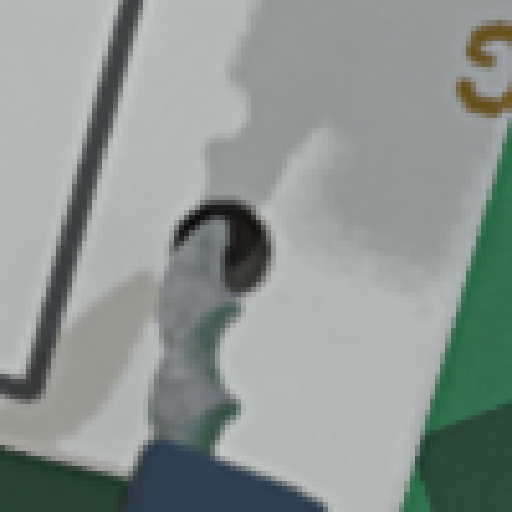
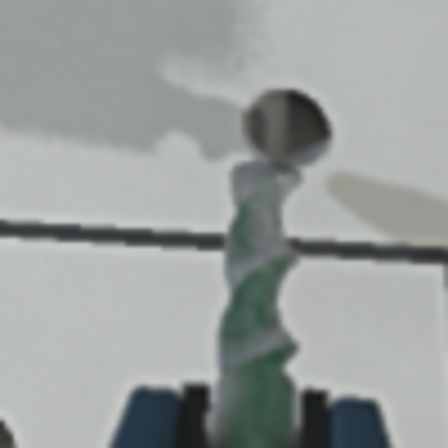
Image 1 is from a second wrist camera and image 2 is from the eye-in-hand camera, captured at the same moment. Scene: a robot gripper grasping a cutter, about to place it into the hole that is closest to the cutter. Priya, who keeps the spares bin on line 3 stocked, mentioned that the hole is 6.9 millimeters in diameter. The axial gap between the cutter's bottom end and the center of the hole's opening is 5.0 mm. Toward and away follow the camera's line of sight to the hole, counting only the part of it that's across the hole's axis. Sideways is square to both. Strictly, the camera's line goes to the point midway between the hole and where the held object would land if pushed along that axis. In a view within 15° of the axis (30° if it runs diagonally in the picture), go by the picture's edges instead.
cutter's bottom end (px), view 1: (203, 252)
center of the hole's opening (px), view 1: (221, 251)
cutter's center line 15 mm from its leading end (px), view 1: (198, 346)
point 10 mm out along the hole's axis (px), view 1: (225, 269)
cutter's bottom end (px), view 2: (267, 175)
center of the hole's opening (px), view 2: (287, 130)
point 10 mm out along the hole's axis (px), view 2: (247, 186)
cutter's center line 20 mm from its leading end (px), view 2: (261, 287)
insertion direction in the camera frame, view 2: [0.31, -0.50, 0.81]
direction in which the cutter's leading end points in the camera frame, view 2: [0.02, -0.47, 0.88]
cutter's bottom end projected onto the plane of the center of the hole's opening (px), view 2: (286, 147)
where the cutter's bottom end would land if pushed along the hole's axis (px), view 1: (201, 243)
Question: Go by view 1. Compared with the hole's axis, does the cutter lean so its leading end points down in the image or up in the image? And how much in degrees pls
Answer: 17° up
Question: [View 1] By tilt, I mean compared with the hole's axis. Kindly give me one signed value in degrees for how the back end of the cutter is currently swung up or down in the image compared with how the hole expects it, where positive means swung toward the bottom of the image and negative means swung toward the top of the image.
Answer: +17°
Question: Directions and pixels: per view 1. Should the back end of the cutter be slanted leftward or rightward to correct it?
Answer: It should be slanted rightward.
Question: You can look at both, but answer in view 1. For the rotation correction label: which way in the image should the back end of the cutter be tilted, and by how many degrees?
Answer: Right, 2°
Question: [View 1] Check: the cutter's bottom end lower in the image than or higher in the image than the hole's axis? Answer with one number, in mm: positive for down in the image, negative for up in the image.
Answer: -0.6
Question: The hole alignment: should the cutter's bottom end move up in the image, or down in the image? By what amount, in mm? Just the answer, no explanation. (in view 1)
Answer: 0.6 mm down
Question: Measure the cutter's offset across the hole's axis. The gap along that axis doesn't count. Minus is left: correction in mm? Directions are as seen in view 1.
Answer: 1.4 mm
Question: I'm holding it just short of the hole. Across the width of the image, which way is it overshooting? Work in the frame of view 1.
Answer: To the left.
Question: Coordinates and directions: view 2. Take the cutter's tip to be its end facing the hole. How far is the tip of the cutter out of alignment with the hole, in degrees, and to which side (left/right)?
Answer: 12 degrees, left
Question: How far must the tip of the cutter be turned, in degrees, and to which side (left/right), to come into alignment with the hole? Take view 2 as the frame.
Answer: 12 degrees, right
